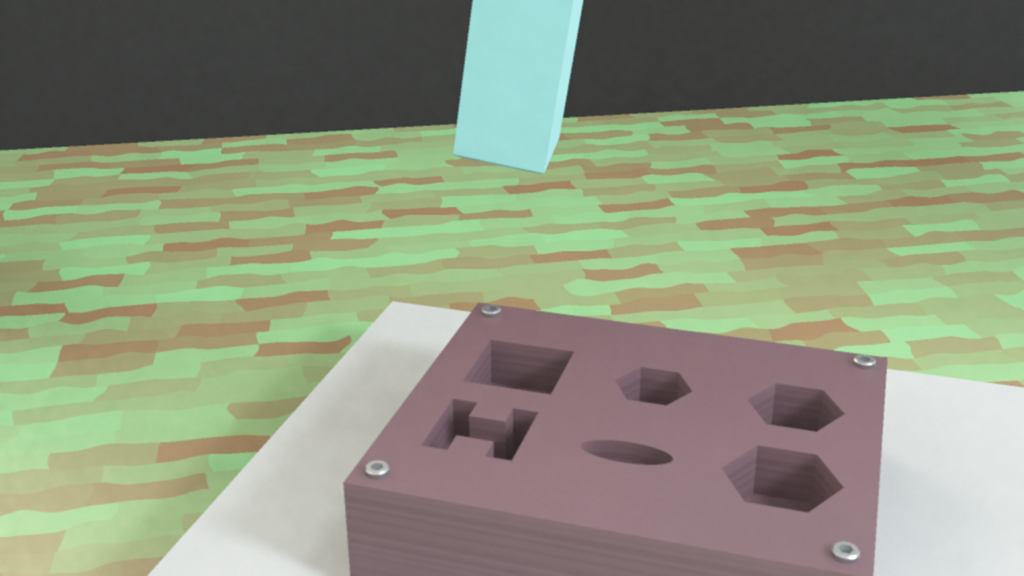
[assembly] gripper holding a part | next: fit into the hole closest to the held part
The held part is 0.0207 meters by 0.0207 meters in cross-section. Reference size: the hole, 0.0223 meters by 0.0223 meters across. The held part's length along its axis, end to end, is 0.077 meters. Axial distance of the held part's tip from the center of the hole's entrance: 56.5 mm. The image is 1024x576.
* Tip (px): (507, 149)
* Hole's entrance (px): (519, 366)
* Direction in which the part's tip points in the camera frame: [-0.14, 0.85, 0.50]
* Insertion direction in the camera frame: [0.00, 0.90, 0.43]
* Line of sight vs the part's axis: 66.1°
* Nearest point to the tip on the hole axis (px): (519, 149)
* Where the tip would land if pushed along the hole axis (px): (508, 365)
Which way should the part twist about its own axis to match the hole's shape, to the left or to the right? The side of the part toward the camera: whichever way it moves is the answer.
Left
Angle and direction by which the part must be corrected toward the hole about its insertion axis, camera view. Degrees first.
6.4° clockwise
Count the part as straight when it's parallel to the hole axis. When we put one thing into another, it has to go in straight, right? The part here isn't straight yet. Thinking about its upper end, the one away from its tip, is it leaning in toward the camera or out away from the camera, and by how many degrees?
In toward the camera, 5.0 degrees.
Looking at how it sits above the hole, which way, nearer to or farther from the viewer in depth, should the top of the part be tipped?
Away from the viewer
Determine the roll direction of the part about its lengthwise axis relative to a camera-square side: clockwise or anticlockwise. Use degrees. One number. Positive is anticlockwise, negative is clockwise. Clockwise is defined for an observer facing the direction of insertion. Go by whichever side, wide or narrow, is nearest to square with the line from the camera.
-7.7
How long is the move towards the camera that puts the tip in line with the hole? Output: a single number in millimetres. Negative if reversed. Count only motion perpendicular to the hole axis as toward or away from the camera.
0
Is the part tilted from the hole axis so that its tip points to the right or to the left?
Left
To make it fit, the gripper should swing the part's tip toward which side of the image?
Right
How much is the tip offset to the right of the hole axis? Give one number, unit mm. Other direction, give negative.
-3
